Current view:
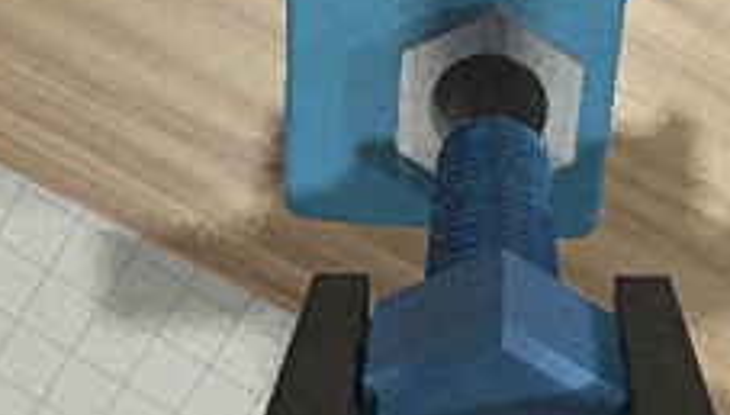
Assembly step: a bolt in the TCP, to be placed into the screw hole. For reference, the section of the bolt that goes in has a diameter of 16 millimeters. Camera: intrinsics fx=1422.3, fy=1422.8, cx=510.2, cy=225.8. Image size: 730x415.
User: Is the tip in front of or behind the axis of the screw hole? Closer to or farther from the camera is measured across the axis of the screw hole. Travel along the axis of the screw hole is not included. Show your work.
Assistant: Tip at [492, 167], screw hole at [488, 109]
Gap along the axis ≈ 16.6 mm
Pushed straight in, it lands at [492, 119]
Its miss has a component of 10.1 px away from the viewer
Scale that way ≈ 6.33 px/mm
Offset = 10.1 / 6.33 = 1.6 mm
So: Behind
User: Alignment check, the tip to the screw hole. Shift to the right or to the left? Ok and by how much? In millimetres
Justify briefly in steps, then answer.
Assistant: Tip at [492, 167], screw hole at [488, 109]
Gap along the axis ≈ 16.6 mm
Pushed straight in, it lands at [492, 119]
Its miss has a component of 4.0 px to the right
Scale that way ≈ 6.85 px/mm
Offset = 4.0 / 6.85 = 0.6 mm
So: Left, 0.6 mm
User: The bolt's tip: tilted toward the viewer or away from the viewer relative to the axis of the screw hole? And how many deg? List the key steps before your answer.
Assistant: If it were straight, the bolt would be seen about 25° from end-on
It's seen about 25° from end-on
Its back end leans 25 - 25 = 0°
So: 0°
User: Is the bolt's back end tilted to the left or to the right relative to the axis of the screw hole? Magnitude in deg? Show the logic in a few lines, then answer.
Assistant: Tip at [492, 167]
50 mm back along its center line: [491, 369]
If it were straight, that would be at [491, 370]
The difference has a component of 0.0 px to the left
At about 9.56 px/mm, that's 0.0 / 9.56 = 0.0 mm
Its back end leans asin(0.0 / 50) = 0° that way
So: 0°
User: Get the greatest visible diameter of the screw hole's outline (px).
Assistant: 119 px
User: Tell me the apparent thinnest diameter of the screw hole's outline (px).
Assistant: 110 px
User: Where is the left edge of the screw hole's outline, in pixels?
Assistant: [429, 108]
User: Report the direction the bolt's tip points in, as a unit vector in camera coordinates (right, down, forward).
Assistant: [-0.01, -0.46, 0.89]
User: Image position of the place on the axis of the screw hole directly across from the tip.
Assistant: [488, 156]
